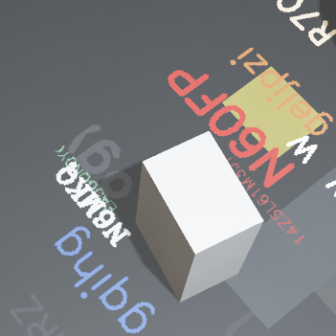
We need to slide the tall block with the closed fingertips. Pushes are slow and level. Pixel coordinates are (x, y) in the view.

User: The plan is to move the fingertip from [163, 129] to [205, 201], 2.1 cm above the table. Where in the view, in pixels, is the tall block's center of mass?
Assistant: [193, 221]

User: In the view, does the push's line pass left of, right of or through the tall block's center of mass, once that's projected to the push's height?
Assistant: Right of it

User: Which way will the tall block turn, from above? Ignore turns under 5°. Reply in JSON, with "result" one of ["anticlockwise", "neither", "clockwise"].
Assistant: {"result": "clockwise"}
